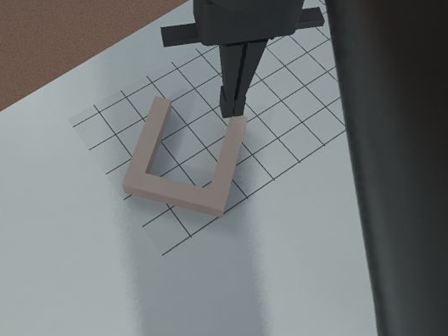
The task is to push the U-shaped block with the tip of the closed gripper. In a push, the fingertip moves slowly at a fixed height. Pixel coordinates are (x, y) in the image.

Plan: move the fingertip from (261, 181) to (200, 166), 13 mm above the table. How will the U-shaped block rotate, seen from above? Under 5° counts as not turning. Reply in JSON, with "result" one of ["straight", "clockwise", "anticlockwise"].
{"result": "straight"}
